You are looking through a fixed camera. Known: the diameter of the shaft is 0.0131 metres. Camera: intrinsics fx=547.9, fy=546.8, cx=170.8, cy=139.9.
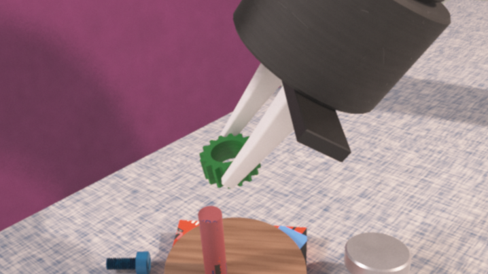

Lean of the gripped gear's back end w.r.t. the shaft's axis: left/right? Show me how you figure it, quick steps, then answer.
Leading end at [232, 169]
10 mm back along its center line: [228, 153]
If it were straight, that would be at [231, 153]
The difference has a component of 3.1 px left
At about 2.07 px/mm, that's 3.1 / 2.07 = 1.5 mm
Its back end leans asin(1.5 / 10) = 9° that way, so its leading end points right
Final answer: left
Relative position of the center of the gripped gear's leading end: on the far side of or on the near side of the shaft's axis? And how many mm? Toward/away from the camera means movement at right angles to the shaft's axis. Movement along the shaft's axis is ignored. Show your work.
Leading end at [232, 169], shaft at [209, 214]
Gap along the axis ≈ 33.8 mm
Pushed straight on, it lands at [235, 218]
Its miss has a component of 6.0 px to the near side
Scale that way ≈ 1.3 px/mm
Offset = 6.0 / 1.3 = 4.6 mm
Final answer: 4.6 mm to the near side
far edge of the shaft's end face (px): [209, 205]
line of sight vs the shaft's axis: 46 degrees
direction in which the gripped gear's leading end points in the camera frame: [0.26, 0.78, 0.56]
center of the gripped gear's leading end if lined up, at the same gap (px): [204, 165]
